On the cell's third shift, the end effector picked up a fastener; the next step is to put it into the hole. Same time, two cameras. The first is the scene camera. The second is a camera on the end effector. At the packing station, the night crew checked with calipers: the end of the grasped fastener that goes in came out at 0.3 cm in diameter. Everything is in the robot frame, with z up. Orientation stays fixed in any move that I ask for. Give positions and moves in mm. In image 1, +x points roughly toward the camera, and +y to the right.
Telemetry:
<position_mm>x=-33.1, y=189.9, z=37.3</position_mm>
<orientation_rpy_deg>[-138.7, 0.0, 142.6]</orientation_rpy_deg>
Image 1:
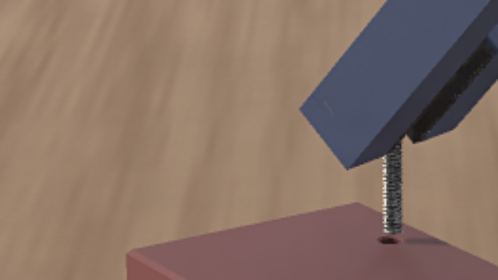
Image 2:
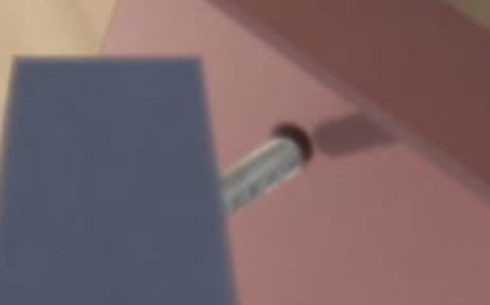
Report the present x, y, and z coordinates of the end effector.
x=-33.1, y=189.9, z=37.3
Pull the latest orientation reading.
[-138.7, 0.0, 142.6]
